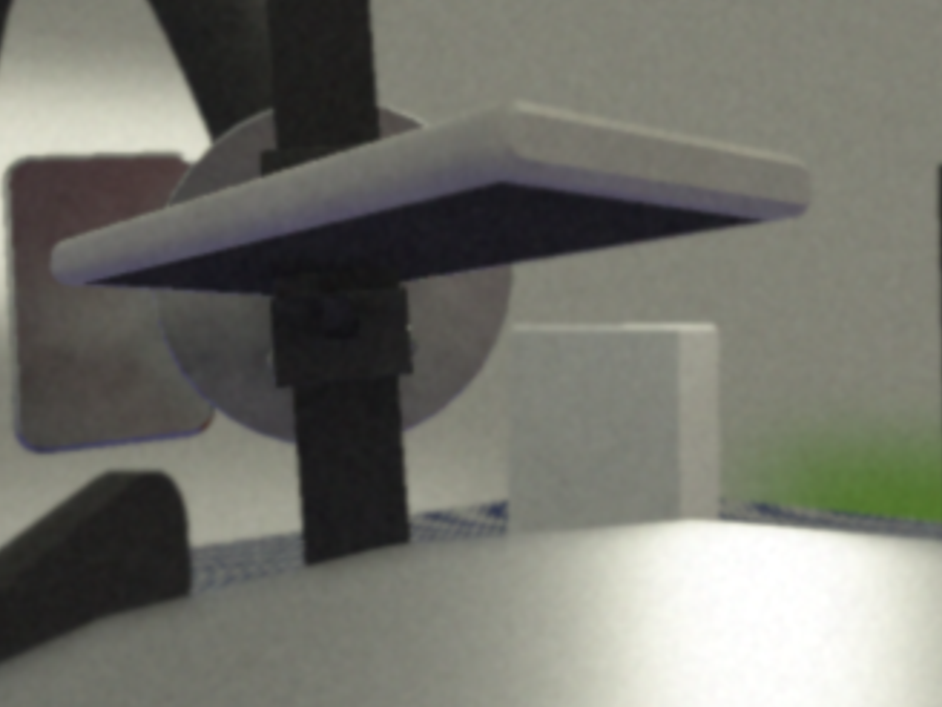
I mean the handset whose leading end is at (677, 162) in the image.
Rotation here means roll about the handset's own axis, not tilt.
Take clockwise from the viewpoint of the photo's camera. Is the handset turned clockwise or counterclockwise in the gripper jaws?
clockwise

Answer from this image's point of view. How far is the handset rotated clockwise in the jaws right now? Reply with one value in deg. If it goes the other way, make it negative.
+7

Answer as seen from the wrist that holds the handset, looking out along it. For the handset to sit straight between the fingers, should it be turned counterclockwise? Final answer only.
no
